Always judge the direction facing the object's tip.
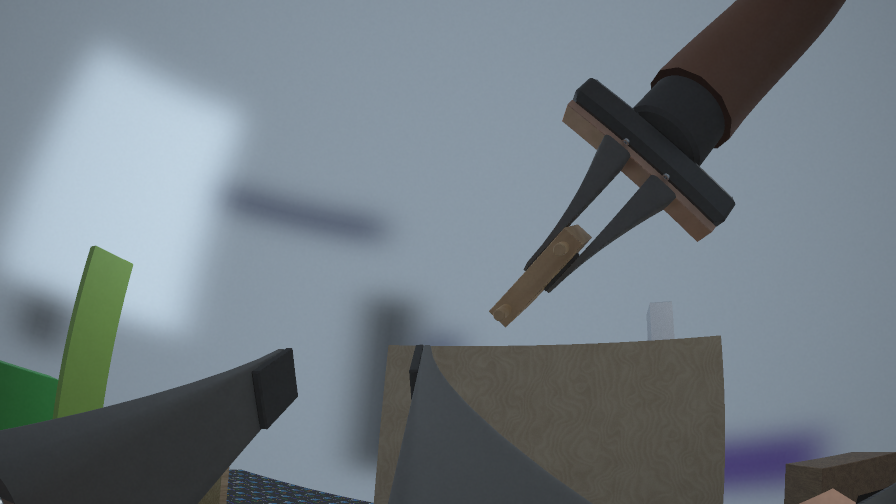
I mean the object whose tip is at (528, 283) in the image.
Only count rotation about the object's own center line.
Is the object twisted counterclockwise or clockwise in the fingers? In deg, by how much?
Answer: 0°

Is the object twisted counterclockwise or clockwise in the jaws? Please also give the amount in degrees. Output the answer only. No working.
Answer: 0°
